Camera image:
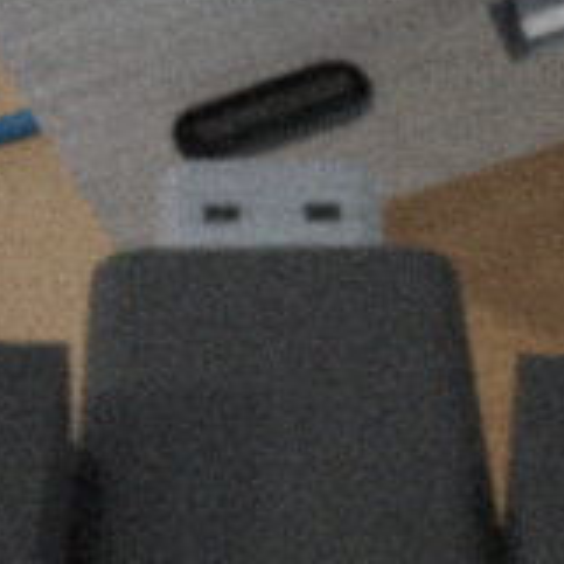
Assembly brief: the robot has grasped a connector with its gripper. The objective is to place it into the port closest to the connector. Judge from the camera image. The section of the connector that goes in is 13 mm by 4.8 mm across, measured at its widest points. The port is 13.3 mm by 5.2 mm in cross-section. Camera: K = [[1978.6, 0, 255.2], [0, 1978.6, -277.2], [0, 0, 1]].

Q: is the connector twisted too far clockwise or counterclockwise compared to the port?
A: clockwise

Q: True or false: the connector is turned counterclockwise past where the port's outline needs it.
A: False

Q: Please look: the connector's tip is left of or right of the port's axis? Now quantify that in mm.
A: left, 0.1 mm

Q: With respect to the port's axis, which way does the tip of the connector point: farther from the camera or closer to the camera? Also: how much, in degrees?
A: farther, 1°

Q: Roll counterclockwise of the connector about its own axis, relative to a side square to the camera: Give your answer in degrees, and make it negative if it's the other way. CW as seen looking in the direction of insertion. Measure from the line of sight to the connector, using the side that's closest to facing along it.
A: -2

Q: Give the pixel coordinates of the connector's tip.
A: [269, 190]

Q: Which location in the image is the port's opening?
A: [272, 114]

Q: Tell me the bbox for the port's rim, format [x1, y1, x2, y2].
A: [171, 59, 373, 168]

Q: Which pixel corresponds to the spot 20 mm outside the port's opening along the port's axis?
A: [265, 346]

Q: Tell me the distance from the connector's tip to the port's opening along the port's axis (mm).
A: 7.4 mm

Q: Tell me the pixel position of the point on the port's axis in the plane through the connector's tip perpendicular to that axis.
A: [270, 191]

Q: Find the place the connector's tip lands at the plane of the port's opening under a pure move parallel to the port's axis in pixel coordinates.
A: [271, 113]
